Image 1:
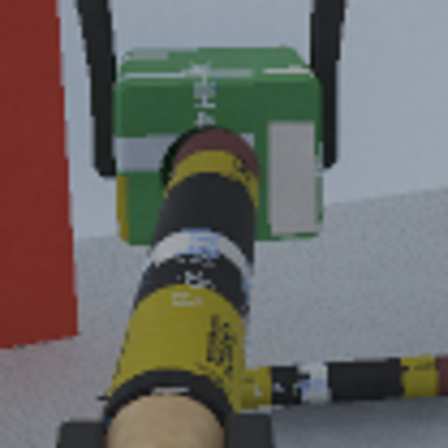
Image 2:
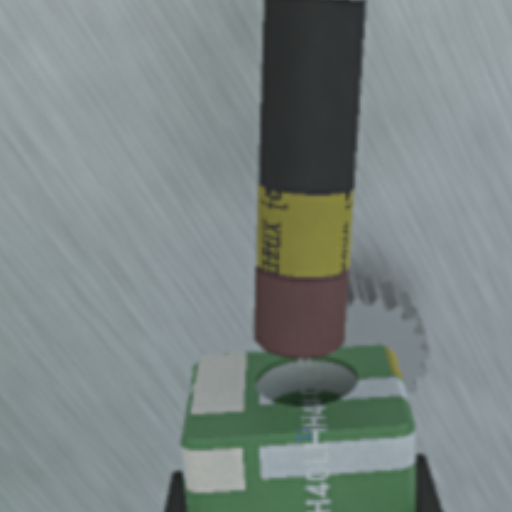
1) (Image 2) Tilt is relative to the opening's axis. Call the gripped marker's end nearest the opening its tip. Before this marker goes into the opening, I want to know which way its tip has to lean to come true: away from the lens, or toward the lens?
Away from the lens
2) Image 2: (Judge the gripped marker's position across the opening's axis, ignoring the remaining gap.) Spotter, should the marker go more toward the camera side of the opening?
No
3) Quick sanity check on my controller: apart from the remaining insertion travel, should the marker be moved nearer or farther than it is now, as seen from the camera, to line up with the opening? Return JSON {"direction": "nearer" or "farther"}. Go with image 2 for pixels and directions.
{"direction": "farther"}
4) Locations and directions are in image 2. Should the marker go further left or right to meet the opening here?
right
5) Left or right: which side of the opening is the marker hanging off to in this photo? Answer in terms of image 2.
left
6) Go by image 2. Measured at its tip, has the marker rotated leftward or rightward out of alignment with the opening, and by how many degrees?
Leftward, 5°
